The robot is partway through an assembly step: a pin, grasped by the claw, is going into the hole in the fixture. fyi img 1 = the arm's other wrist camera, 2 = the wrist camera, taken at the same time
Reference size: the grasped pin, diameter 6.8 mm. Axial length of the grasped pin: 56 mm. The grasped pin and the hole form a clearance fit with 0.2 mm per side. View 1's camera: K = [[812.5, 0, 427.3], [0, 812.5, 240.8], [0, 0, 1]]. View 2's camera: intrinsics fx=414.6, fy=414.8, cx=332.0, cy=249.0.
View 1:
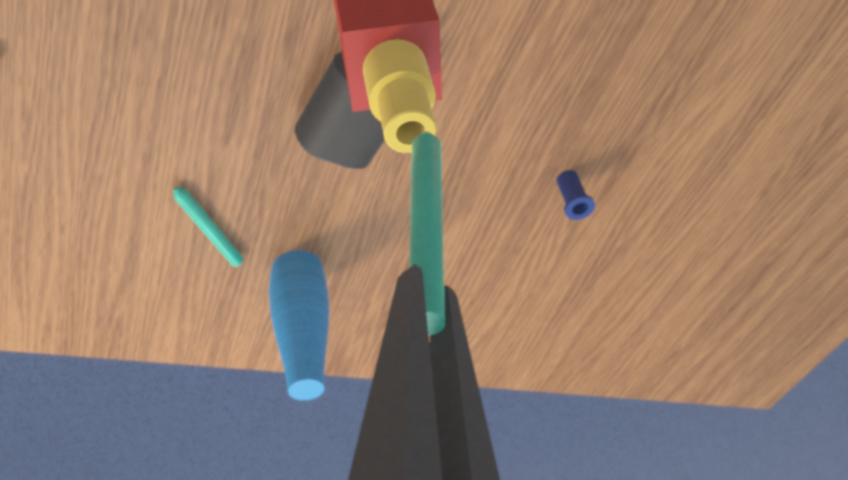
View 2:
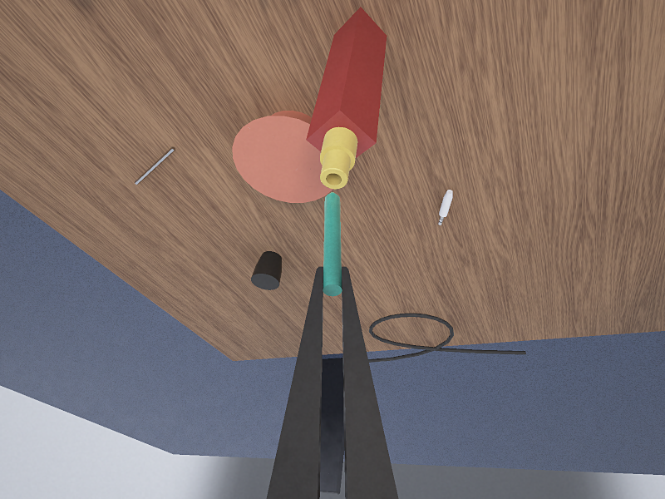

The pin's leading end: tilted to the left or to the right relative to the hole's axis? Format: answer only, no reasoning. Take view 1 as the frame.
Right
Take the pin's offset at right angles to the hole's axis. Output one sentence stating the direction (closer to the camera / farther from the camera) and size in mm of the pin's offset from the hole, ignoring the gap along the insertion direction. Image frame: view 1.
The pin is 2.4 mm closer to the camera.
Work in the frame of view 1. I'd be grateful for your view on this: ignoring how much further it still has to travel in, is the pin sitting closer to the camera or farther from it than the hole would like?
closer
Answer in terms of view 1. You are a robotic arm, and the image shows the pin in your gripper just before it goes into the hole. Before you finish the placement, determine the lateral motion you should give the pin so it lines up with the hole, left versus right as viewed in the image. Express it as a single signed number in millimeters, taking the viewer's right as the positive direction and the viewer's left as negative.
-3.5 mm
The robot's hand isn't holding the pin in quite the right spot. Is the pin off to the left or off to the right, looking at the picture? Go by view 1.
It's off to the right.
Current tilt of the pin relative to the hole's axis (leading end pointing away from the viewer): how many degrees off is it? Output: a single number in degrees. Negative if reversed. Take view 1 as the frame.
2
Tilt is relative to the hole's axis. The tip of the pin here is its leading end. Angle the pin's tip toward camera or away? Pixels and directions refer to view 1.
toward
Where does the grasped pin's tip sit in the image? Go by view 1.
(426, 134)
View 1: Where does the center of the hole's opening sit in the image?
(410, 133)
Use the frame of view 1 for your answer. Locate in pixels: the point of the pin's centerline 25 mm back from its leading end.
(426, 208)
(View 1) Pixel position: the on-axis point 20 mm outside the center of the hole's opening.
(424, 189)
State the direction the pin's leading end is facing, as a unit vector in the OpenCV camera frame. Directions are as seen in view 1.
[0.00, -0.71, 0.70]
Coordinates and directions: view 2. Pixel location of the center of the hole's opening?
(333, 179)
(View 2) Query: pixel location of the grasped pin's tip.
(332, 193)
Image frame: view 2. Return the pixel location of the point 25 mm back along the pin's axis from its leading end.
(332, 231)
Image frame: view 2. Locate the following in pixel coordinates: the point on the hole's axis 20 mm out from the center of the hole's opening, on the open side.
(327, 211)
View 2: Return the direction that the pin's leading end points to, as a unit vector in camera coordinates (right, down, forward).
[0.00, -0.71, 0.70]
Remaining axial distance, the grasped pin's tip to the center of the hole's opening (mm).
4.9 mm
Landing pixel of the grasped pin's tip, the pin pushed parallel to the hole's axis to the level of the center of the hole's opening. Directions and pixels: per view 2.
(333, 186)
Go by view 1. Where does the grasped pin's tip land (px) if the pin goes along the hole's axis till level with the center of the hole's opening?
(423, 121)
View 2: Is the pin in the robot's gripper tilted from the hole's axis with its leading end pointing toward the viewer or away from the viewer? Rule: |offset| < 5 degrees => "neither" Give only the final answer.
Away
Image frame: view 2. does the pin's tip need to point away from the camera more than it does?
no
